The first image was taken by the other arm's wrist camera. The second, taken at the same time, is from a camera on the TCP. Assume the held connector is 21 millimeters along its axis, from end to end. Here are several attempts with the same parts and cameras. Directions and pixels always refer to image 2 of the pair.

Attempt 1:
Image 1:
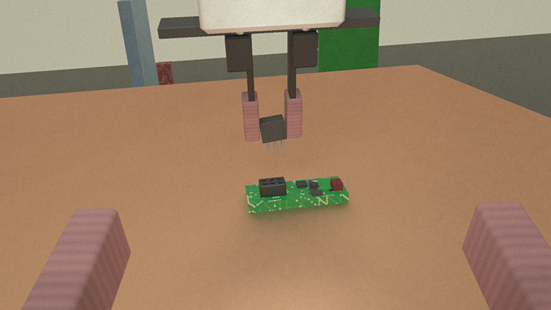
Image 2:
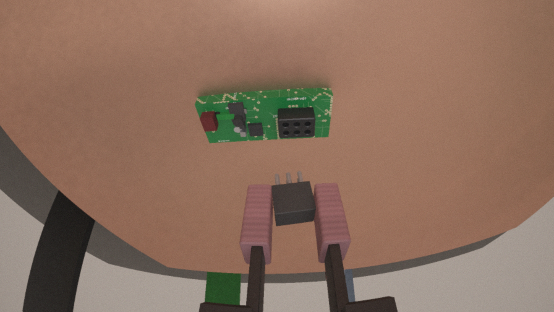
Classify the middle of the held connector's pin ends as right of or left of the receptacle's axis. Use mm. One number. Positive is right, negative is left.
-5.2

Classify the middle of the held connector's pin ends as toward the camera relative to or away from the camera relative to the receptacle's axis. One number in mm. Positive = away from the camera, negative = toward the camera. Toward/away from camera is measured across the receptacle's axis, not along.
12.4

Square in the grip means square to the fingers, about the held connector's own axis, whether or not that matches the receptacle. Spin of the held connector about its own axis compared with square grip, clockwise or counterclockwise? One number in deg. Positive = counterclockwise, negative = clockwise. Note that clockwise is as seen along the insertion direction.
0

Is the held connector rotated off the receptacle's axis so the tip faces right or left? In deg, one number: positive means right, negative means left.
-7

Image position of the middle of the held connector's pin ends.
(288, 177)

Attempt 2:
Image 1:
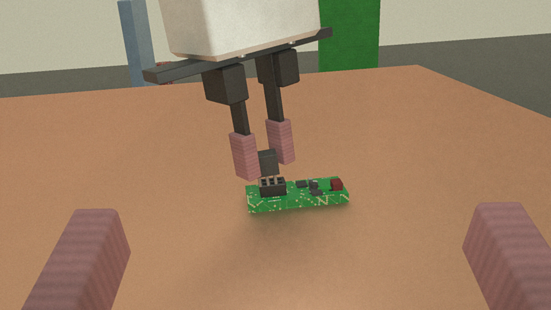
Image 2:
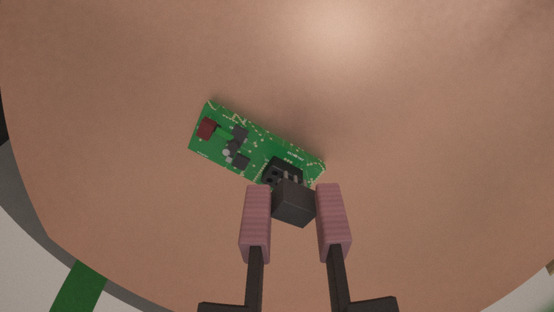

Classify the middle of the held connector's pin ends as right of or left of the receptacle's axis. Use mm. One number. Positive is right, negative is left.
4.9

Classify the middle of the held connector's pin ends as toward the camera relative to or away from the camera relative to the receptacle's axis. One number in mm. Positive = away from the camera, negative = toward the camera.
-2.5

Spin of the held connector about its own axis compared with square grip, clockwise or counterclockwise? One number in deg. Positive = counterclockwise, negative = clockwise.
-32

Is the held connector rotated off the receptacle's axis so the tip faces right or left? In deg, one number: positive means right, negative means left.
-4

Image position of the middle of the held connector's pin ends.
(292, 180)

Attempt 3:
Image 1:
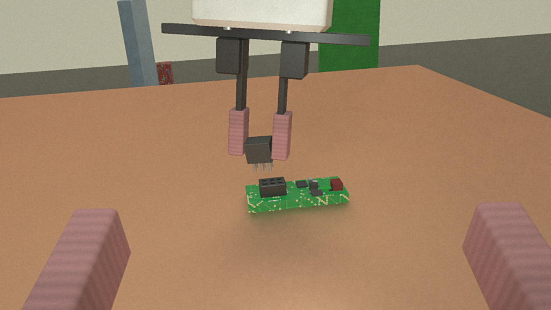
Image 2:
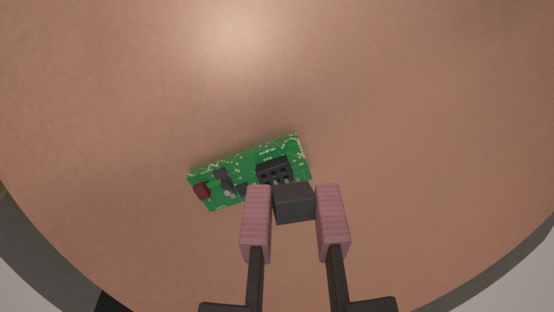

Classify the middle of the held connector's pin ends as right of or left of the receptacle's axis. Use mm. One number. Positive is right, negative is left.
4.8

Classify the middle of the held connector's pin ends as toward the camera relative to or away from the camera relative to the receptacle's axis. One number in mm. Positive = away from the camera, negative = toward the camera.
-1.6

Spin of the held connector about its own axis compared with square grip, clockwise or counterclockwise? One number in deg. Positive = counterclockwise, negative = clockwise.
1

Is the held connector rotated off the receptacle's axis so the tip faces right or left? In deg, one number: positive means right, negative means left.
-6

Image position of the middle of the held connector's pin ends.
(286, 185)

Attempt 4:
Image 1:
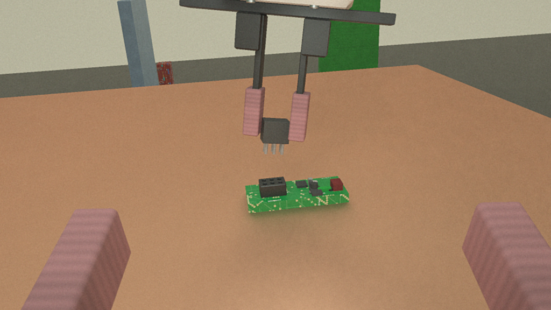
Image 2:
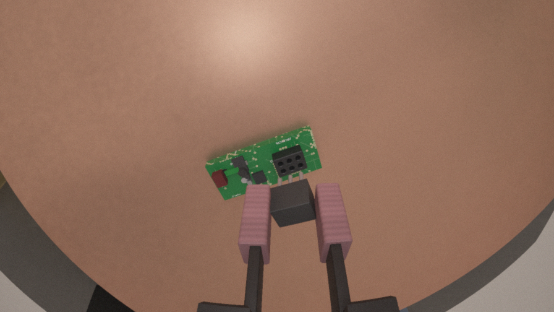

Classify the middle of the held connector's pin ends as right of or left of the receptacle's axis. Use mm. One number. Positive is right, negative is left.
-1.5

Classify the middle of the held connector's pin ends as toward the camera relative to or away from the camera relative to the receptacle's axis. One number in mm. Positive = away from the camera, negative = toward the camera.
-5.6

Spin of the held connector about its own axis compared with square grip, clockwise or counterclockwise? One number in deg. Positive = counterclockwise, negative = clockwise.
19

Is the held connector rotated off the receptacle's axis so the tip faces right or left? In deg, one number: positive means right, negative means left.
9

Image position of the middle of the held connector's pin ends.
(292, 180)

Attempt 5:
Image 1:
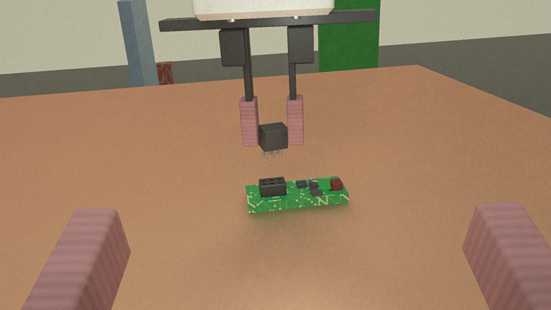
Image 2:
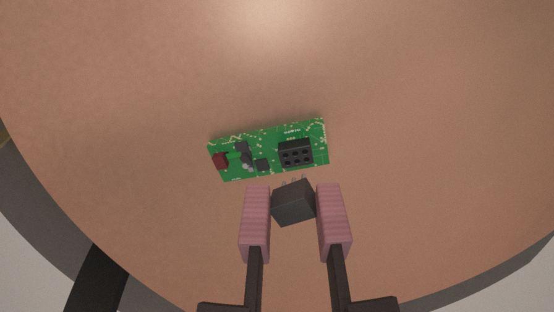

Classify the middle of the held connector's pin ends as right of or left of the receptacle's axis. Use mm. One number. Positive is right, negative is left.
-0.7

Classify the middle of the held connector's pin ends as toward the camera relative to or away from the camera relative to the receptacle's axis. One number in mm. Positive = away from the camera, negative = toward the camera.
1.7

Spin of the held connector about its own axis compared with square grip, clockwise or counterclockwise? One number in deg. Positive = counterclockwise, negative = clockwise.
28

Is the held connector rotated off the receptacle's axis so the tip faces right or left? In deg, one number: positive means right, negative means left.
7

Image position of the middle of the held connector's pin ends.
(296, 183)
